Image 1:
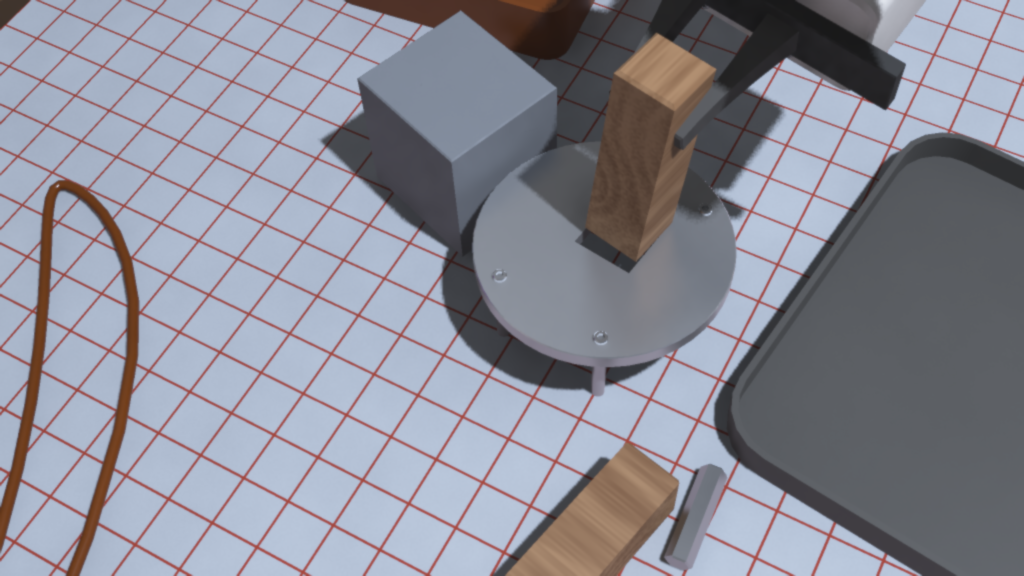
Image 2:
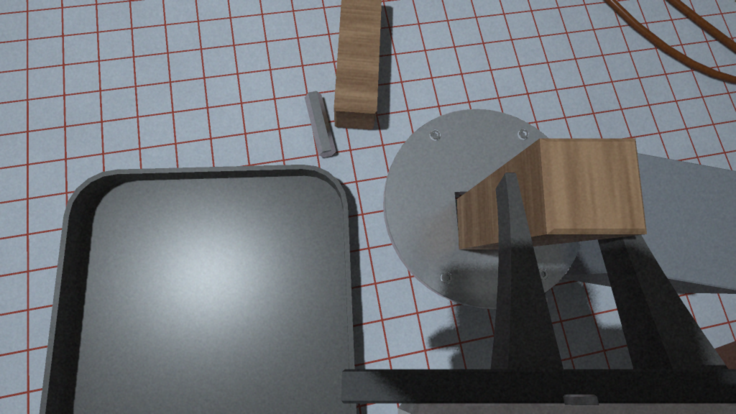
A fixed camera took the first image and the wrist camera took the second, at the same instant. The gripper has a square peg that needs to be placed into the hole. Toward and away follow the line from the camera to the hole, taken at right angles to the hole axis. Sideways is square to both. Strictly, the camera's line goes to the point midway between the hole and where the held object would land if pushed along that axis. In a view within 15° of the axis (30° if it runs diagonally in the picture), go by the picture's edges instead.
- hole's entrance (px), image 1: x=620, y=235
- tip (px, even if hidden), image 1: x=628, y=226
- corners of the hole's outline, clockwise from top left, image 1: x=611, y=198, x=665, y=229, x=628, y=273, x=574, y=241
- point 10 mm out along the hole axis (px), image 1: x=621, y=219
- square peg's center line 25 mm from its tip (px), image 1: x=638, y=185
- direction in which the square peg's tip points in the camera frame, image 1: [-0.06, 0.54, 0.84]
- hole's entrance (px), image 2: x=481, y=216
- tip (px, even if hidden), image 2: x=482, y=224
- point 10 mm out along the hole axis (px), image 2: x=490, y=211
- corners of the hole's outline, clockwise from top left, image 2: x=454, y=191, x=503, y=190, x=509, y=241, x=459, y=242
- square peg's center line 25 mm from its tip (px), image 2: x=502, y=217
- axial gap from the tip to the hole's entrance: 1 mm
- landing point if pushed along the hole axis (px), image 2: x=481, y=224
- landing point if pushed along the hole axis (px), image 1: x=628, y=229
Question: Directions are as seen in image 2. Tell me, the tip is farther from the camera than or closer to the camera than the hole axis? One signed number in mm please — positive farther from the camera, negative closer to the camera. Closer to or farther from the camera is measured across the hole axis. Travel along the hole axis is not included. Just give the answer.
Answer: -2
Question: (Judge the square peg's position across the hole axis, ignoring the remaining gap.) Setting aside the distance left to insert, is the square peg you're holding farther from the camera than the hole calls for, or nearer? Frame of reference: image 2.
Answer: Nearer
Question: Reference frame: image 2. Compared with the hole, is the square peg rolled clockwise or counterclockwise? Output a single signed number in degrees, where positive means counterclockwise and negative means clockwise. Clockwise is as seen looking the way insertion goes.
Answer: -2
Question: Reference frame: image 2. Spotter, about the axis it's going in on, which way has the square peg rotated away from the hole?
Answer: Clockwise
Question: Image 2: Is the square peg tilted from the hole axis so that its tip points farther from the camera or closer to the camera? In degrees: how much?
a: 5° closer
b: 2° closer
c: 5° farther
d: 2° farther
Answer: c
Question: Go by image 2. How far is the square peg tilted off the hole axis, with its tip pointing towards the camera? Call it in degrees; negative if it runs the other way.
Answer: -5
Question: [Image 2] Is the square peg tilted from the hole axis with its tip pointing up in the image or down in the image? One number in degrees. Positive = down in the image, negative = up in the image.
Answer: -1
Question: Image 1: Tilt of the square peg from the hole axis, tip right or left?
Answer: left
